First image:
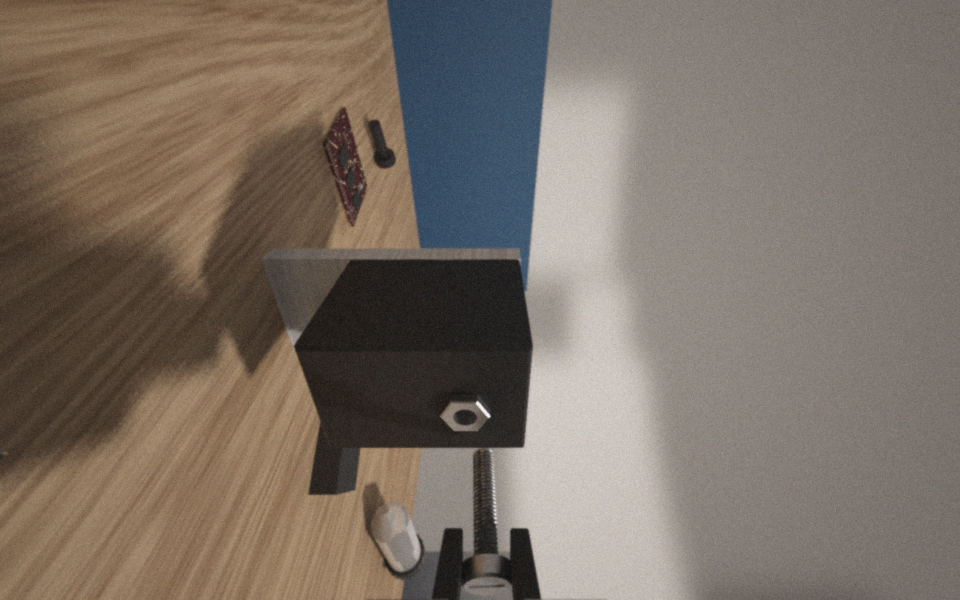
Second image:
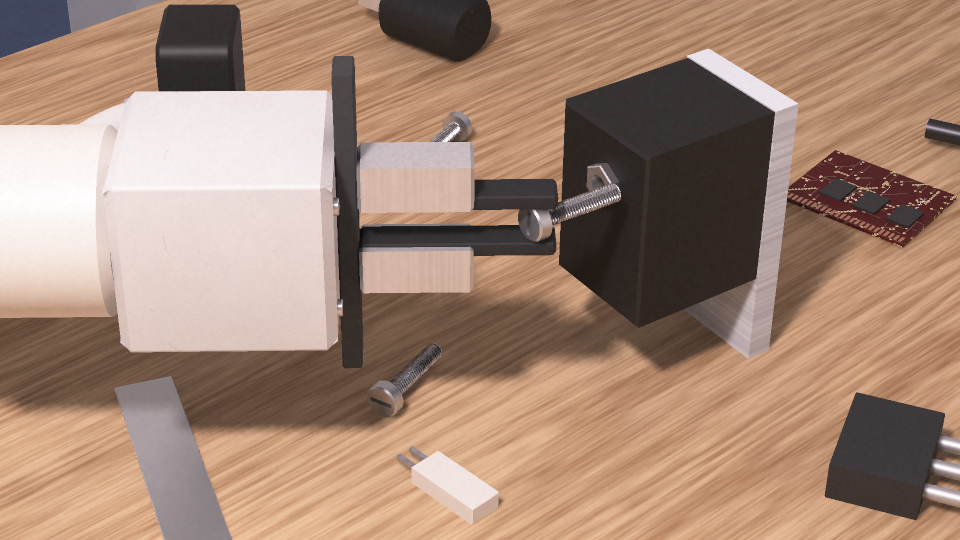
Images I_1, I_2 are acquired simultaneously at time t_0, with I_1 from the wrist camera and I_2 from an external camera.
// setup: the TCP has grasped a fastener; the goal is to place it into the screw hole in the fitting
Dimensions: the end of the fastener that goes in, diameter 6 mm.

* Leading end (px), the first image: [482, 453]
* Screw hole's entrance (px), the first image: [465, 417]
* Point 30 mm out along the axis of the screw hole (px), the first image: [458, 531]
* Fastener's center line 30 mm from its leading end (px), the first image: [486, 575]
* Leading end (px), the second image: [615, 192]
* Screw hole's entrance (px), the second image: [598, 185]
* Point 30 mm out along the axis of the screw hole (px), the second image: [517, 215]
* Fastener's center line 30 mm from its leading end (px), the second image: [534, 221]
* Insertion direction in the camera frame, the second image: [0.83, -0.31, 0.47]
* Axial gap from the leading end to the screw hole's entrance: 3 mm
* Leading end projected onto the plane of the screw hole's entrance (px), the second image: [623, 189]
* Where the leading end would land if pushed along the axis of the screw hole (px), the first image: [483, 444]

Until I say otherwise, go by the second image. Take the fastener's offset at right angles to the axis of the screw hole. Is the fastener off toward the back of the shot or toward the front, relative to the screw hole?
Toward the front

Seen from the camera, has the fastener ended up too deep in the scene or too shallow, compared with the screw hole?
Too shallow
